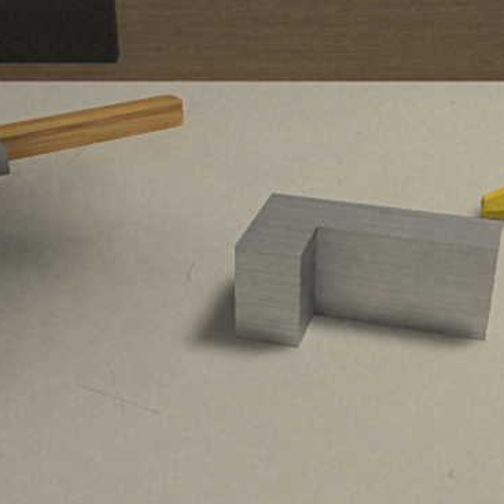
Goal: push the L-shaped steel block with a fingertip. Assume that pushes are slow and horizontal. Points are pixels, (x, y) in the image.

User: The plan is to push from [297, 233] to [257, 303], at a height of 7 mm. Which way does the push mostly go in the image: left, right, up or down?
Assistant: down

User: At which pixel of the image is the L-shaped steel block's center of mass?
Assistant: [354, 268]

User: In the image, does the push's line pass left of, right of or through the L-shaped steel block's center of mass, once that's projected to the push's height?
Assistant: Left of it

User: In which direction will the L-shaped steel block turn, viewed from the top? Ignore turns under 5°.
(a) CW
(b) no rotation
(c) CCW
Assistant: c
